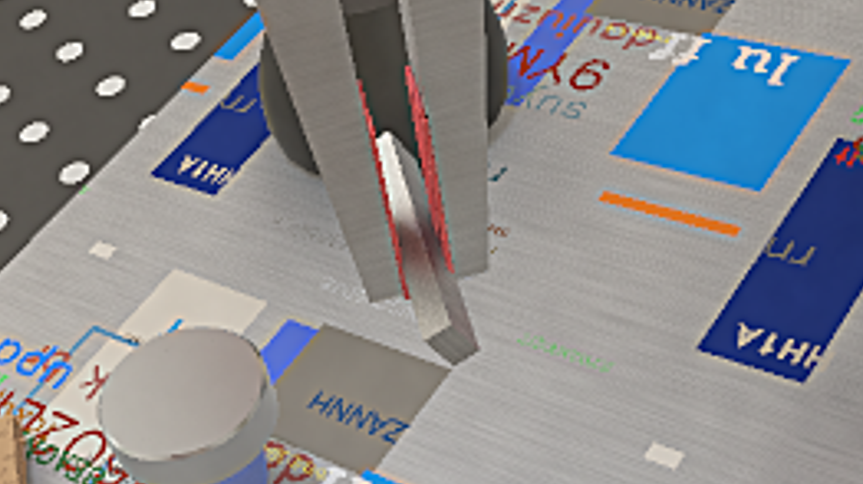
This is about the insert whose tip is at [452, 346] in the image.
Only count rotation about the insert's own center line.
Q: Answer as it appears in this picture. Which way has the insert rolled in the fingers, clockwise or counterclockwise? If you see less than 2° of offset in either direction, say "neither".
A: Counterclockwise
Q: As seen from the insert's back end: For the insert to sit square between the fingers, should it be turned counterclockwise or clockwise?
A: Counterclockwise
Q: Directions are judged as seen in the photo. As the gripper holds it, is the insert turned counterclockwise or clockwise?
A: Counterclockwise
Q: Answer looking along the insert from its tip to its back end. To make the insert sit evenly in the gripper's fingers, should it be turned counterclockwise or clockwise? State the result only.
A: Clockwise
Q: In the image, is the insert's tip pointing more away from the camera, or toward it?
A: Toward
